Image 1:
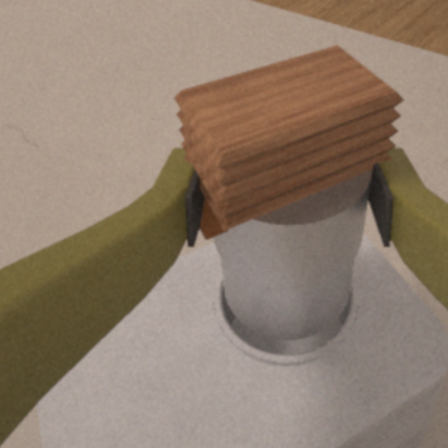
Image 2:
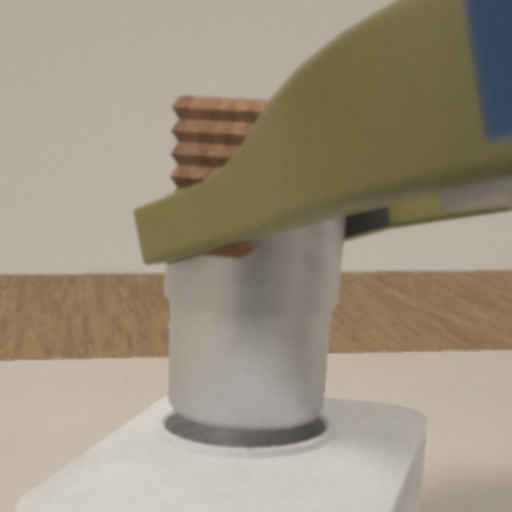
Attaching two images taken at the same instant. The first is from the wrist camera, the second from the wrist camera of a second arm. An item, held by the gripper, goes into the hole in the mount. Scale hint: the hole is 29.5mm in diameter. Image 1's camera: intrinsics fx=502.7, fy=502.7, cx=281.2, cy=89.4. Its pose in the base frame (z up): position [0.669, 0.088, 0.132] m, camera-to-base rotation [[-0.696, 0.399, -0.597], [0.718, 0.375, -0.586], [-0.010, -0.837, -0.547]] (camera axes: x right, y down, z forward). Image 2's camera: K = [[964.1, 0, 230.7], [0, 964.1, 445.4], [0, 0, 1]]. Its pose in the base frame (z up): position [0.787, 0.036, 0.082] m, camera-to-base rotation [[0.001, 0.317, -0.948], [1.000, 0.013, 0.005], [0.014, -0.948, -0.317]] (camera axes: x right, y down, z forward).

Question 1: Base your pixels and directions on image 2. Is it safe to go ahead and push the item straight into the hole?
Yes. It's lined up and straight, so slide it straight in.

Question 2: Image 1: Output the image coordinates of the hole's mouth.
(286, 289)

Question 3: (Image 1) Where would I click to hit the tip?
(287, 281)

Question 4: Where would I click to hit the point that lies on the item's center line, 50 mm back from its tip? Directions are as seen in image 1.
(288, 104)

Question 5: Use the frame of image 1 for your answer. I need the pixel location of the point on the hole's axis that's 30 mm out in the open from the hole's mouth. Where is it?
(285, 194)

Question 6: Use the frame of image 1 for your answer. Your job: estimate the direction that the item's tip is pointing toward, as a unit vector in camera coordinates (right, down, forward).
[0.00, 0.82, 0.58]

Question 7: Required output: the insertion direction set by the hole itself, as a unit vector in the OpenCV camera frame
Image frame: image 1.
[0.01, 0.84, 0.55]

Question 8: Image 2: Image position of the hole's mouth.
(245, 421)

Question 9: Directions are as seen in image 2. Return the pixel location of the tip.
(245, 406)

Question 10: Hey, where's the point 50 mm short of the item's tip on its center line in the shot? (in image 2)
(260, 117)

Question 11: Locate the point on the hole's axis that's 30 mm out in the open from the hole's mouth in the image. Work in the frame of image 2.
(248, 255)

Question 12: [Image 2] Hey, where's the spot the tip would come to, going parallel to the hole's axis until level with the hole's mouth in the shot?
(245, 420)

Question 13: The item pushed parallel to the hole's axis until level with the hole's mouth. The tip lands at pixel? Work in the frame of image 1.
(287, 289)
